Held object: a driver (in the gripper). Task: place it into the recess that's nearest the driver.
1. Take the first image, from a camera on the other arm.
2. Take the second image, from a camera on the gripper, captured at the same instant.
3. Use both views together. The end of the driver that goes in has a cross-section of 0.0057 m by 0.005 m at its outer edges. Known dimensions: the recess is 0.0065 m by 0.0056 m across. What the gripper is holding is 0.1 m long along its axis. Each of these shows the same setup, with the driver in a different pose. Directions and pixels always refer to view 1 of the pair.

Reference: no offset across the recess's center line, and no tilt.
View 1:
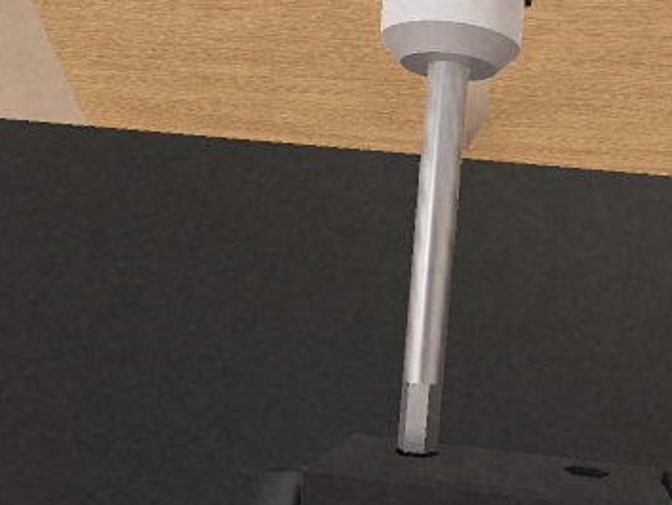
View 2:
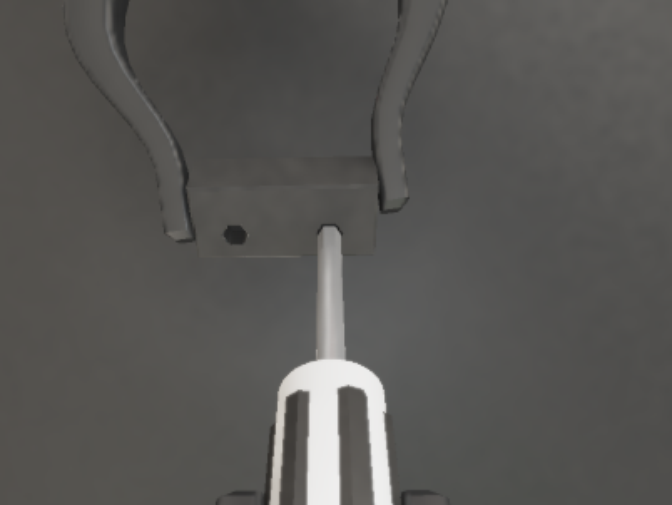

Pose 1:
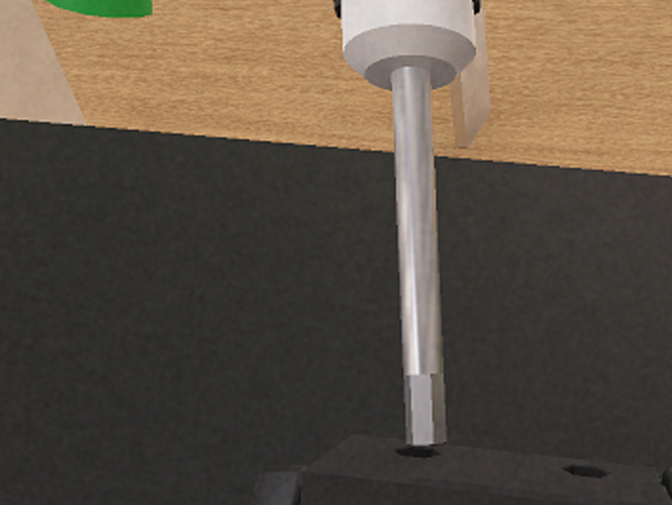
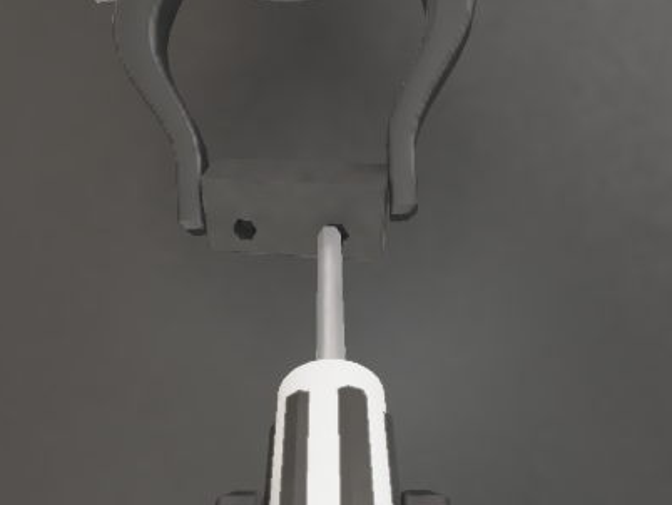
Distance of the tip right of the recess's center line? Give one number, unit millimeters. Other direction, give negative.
1.3

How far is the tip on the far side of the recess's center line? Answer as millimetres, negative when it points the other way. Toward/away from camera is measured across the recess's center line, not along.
-0.9

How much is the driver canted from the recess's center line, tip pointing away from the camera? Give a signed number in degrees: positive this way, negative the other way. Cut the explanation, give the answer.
-7.8

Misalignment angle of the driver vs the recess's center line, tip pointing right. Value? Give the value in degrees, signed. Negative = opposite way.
7.3
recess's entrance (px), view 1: (416, 451)
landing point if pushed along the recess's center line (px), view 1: (425, 453)

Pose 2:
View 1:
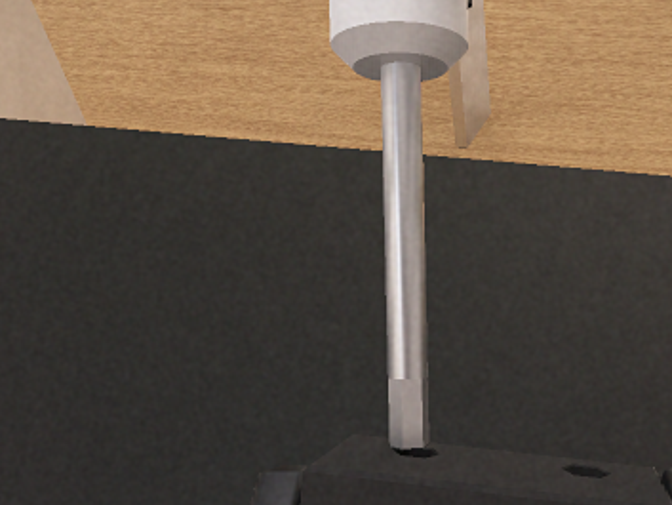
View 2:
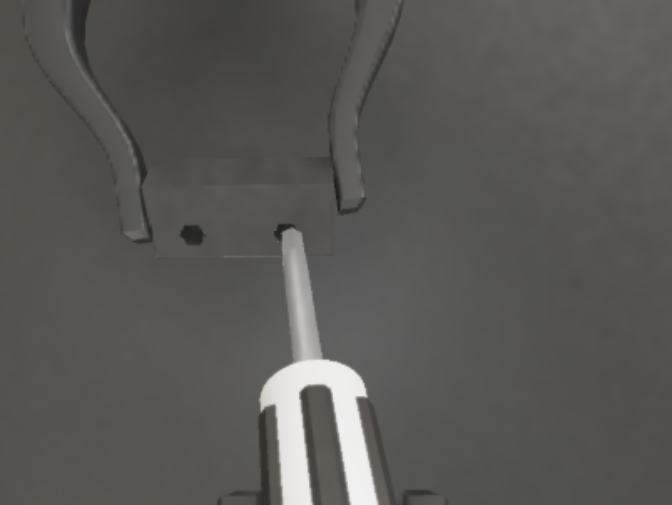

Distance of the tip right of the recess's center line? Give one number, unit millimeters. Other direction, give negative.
-1.1

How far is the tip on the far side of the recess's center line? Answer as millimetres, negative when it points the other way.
0.8

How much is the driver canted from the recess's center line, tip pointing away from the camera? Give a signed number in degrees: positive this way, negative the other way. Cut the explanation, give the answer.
-2.2

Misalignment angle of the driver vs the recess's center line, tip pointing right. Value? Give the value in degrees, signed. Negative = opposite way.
6.1
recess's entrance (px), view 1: (416, 451)
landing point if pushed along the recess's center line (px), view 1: (409, 449)

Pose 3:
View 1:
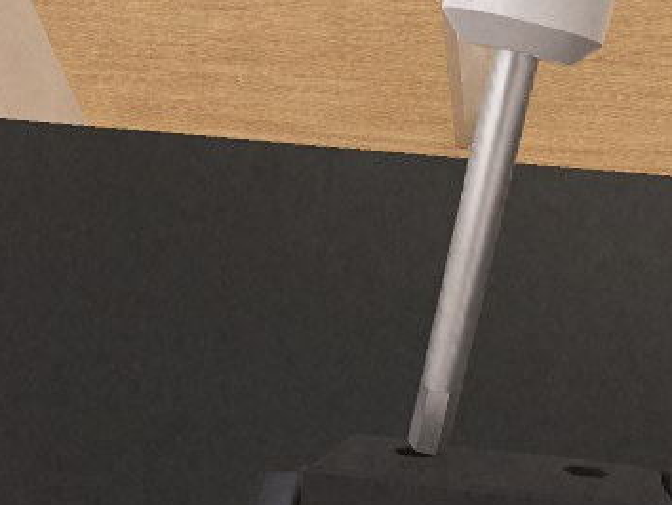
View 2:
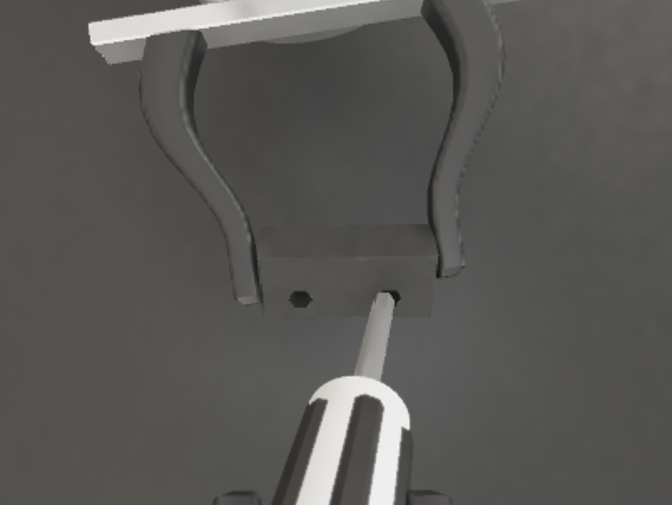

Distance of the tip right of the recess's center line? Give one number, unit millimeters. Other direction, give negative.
1.4

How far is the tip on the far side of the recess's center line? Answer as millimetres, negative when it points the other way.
-0.3

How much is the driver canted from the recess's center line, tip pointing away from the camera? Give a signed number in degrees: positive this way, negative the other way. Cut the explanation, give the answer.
15.7

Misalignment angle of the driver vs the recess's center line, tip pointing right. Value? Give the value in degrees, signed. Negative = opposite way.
-7.1
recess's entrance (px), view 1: (416, 451)
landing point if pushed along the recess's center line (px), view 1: (426, 452)
